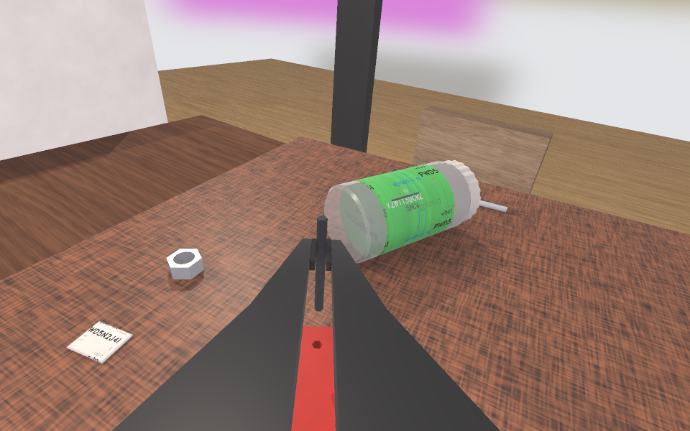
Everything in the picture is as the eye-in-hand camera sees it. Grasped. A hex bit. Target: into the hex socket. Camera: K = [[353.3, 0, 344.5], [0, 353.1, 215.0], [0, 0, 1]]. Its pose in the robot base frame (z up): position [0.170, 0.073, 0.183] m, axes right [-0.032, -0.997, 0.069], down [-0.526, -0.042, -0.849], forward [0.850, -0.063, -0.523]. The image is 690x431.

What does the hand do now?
It's lined up and straight, so push it straight in.
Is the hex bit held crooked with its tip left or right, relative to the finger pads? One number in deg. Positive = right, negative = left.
0
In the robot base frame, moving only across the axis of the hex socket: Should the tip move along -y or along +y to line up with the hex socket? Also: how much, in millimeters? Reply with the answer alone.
0 mm
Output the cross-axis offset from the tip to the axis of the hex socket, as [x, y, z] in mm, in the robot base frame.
[0.2, 0.0, 0.0]
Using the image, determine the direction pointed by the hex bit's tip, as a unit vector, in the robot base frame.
[0.00, 0.00, -1.00]
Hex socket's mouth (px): (317, 344)
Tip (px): (318, 308)
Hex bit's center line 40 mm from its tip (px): (321, 238)
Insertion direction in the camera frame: [-0.07, 0.85, 0.52]
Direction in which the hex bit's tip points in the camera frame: [-0.07, 0.85, 0.52]
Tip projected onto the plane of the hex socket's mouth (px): (317, 344)
